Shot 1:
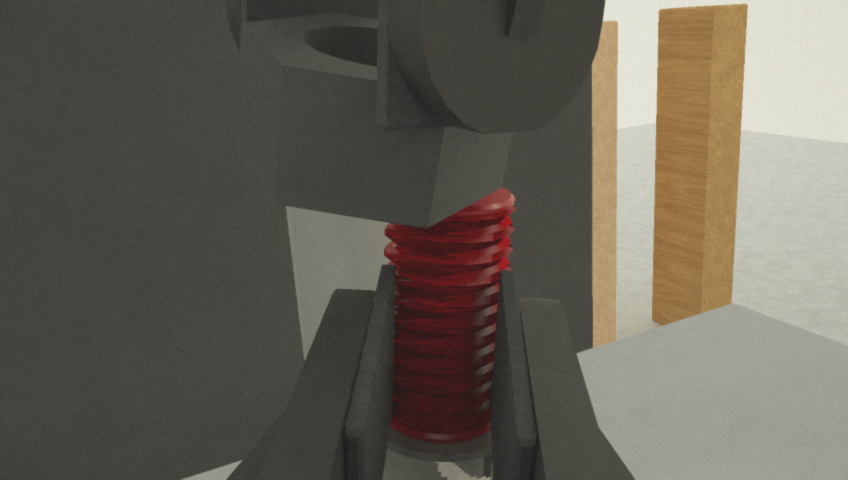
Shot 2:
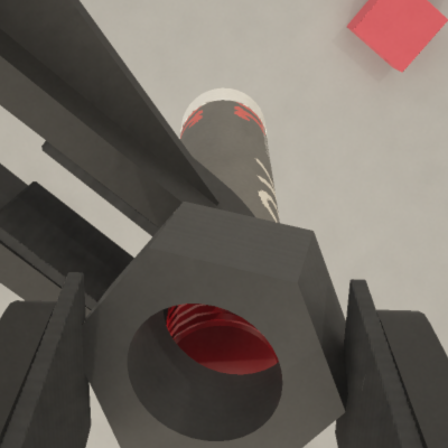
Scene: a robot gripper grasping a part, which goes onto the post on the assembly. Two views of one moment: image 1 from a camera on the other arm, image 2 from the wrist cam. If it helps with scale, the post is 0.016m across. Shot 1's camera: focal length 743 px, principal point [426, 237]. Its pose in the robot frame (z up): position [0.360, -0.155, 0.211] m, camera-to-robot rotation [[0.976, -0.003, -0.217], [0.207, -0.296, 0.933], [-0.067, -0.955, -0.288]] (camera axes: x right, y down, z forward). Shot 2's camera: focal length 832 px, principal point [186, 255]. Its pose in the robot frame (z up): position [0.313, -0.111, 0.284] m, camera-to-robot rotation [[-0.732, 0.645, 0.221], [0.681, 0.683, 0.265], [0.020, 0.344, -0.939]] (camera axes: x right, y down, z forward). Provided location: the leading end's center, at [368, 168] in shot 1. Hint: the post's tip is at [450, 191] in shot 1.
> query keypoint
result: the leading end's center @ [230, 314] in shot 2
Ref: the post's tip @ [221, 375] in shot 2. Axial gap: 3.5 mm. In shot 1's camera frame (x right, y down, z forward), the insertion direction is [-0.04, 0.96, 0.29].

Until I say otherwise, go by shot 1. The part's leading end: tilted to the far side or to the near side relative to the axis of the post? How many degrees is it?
Far side, 10°
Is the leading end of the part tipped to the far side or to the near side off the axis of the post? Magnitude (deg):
Far side, 10°
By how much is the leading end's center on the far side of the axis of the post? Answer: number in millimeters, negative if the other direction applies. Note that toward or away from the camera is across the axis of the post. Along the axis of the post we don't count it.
-5.4
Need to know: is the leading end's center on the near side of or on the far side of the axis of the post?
Near side
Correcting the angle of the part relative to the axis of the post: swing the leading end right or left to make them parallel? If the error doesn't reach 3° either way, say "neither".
Right
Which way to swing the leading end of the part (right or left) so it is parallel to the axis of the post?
Right
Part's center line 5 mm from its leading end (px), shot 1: [374, 126]
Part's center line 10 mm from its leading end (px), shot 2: [211, 357]
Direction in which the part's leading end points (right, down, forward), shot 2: [0.25, -0.40, 0.88]
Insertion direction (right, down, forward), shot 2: [0.04, -0.42, 0.91]
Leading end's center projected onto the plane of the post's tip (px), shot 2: [229, 299]
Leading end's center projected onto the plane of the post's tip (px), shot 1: [368, 199]
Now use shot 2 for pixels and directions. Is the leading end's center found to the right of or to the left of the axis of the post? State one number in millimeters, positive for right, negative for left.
1.1
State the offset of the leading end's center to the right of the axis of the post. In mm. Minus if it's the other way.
1.1
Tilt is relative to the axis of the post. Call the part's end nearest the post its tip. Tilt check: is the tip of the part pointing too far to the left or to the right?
right
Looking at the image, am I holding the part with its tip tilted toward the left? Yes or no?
No
